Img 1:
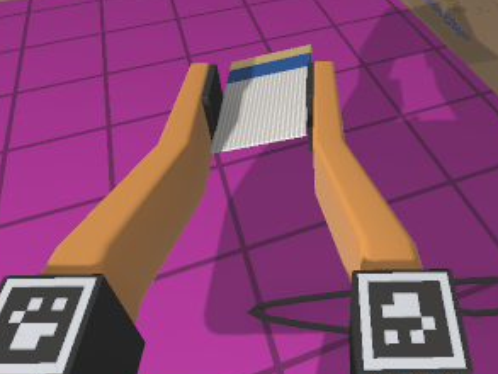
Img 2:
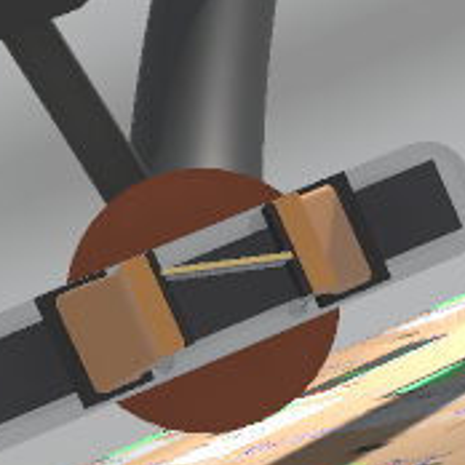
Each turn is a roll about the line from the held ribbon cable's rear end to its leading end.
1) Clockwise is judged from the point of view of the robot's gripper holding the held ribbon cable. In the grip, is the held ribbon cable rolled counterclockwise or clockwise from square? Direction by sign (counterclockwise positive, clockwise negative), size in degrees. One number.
+15
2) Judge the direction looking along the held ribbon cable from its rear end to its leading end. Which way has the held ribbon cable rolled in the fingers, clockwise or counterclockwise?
Counterclockwise
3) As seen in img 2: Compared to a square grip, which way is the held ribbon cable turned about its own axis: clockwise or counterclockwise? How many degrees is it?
15° clockwise
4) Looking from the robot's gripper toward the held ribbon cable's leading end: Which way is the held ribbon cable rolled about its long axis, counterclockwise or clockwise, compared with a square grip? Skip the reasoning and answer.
Counterclockwise
